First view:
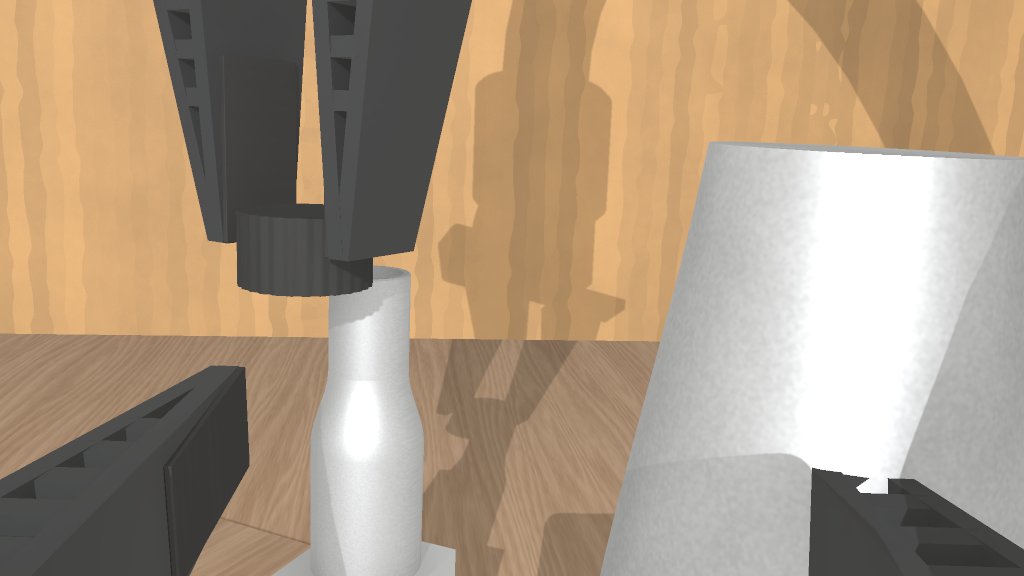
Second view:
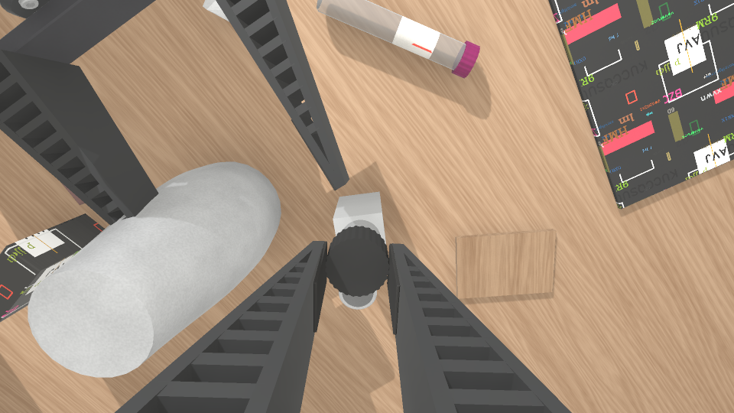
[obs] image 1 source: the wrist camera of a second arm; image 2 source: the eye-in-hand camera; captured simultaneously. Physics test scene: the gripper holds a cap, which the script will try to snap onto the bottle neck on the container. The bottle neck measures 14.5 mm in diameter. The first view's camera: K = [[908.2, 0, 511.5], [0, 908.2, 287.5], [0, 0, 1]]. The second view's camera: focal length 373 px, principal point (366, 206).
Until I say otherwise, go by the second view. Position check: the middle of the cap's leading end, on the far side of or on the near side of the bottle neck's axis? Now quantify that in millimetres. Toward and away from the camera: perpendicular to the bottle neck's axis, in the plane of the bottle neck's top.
near side, 16 mm
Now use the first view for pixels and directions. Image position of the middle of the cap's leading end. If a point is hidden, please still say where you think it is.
(306, 283)
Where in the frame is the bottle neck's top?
(370, 272)
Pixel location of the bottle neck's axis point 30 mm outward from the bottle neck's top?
(372, 101)
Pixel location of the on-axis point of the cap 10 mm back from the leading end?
(306, 222)
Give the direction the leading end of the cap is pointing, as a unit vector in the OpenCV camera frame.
[-0.04, 0.98, 0.19]
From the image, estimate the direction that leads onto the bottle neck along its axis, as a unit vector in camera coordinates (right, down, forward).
[-0.04, 0.98, 0.19]
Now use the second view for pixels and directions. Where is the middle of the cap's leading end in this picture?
(358, 253)
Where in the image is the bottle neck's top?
(357, 293)
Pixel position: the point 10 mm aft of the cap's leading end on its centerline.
(357, 265)
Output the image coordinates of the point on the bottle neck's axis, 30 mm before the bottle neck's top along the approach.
(355, 343)
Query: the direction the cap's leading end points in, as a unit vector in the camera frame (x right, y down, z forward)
[0.00, -0.28, 0.96]
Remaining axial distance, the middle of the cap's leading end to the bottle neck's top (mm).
0 mm
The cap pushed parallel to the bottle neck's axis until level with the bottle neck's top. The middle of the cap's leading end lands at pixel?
(358, 253)
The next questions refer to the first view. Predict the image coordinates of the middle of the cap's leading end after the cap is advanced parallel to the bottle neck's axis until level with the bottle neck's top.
(306, 284)
